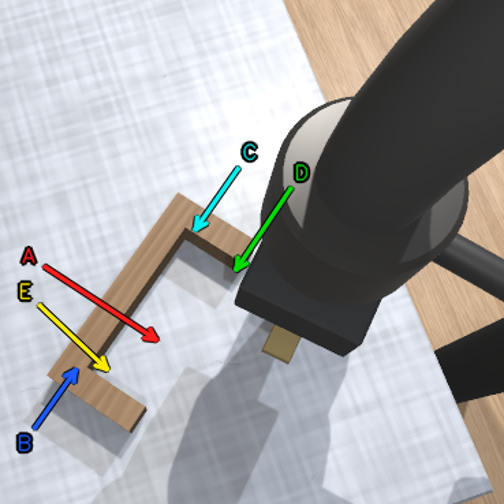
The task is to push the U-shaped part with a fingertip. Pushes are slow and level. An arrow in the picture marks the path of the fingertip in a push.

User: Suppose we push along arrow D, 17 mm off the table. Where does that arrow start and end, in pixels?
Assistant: From [290, 188] to [236, 269]

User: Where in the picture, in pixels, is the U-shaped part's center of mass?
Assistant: [141, 302]

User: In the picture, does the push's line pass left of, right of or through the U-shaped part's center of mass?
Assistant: Right of it

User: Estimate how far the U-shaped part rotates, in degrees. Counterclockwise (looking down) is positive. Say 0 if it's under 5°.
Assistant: -10
